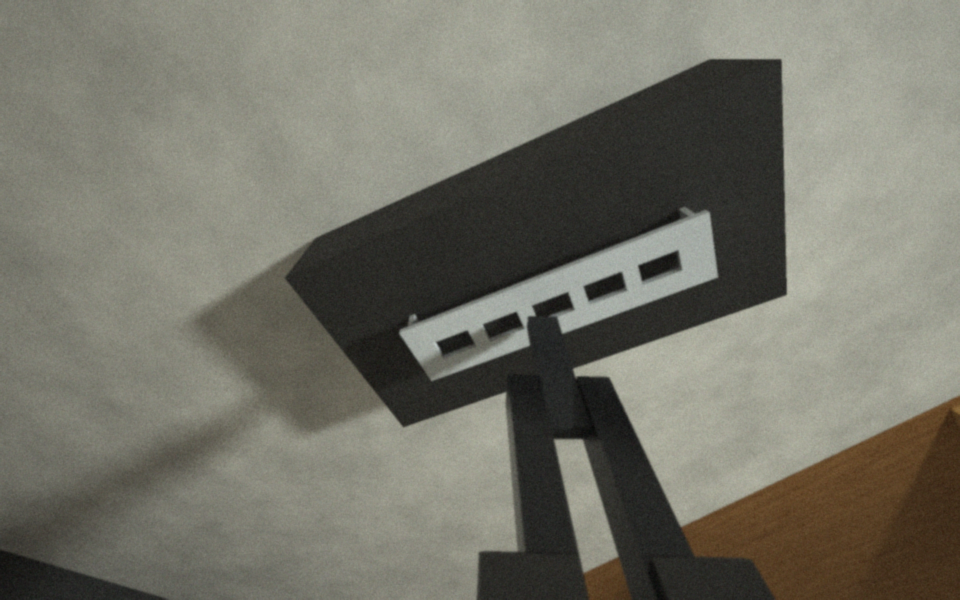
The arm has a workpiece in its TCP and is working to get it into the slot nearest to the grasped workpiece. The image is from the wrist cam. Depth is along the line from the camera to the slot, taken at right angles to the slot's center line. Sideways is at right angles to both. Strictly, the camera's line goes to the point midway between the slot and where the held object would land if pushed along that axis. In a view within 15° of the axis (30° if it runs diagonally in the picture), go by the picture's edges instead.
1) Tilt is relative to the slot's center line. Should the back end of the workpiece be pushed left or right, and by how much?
Right, 3°

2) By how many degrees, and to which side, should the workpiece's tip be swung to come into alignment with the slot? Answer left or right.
3 degrees, left

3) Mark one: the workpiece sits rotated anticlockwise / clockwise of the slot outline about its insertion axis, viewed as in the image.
clockwise

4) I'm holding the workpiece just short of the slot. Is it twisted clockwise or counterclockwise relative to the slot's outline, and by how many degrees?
Clockwise, 25 degrees.

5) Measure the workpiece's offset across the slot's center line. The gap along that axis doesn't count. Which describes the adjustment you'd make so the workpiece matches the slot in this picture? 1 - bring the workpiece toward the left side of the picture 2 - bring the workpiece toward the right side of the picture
2

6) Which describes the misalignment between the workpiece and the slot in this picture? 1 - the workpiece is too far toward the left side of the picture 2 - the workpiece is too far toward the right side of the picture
1
